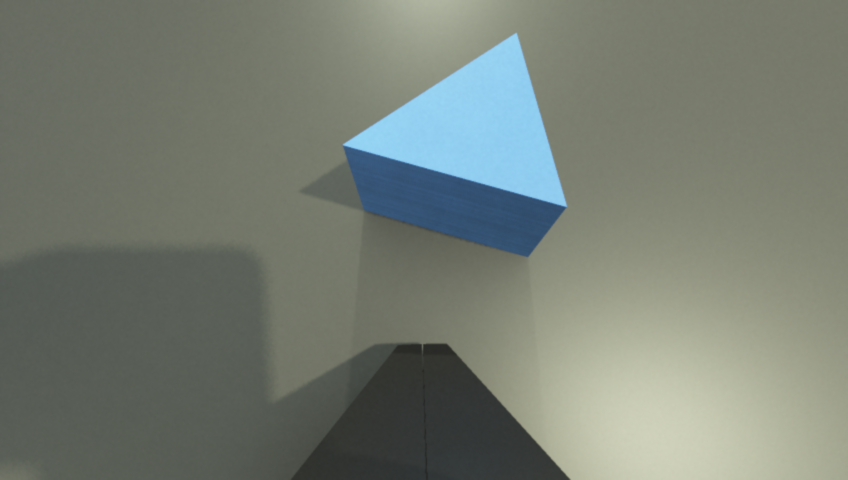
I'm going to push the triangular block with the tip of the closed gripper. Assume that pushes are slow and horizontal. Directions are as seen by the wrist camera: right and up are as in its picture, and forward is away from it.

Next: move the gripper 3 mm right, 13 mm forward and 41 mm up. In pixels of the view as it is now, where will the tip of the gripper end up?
(433, 167)

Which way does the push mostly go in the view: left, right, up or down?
up

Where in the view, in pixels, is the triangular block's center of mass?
(467, 164)

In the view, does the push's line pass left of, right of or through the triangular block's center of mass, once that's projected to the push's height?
Left of it

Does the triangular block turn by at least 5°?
Yes
